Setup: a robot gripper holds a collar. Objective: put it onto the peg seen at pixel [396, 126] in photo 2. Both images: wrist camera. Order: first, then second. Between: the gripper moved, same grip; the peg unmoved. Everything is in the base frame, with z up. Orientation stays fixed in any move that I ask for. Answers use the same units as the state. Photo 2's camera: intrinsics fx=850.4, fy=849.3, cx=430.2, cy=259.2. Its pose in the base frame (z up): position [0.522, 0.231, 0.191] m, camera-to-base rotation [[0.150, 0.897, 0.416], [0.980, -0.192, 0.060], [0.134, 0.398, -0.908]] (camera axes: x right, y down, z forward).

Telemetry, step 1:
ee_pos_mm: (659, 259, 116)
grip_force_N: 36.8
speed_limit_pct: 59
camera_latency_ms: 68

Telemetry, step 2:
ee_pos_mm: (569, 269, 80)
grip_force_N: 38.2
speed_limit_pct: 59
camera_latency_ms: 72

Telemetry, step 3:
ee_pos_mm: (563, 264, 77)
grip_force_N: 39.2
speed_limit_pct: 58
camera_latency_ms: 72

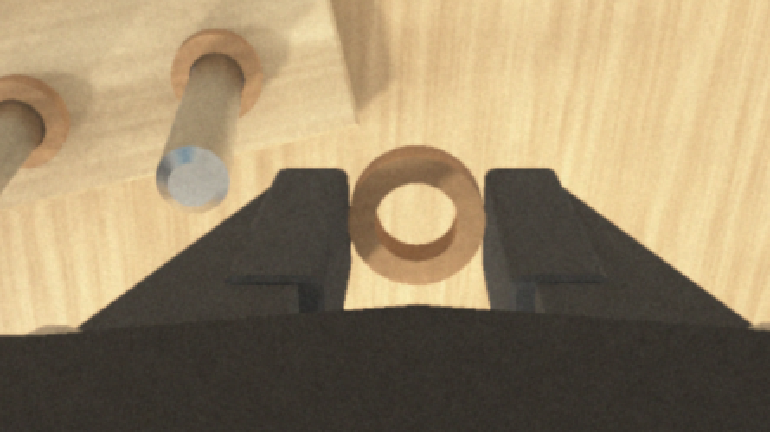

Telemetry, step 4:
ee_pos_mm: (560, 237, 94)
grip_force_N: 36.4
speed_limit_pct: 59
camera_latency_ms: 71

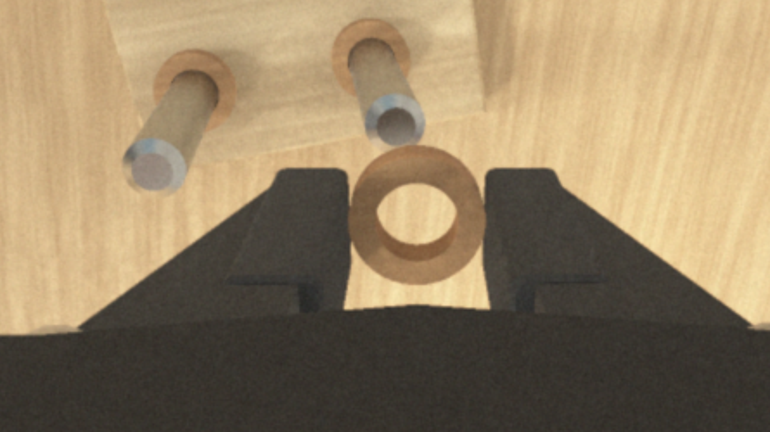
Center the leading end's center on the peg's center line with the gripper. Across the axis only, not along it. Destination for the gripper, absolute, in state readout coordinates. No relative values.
(557, 238, 94)
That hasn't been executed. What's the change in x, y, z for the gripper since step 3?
(-3, -27, 17)
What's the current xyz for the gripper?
(560, 237, 94)
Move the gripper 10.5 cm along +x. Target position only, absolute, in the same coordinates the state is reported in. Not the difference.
(665, 237, 94)
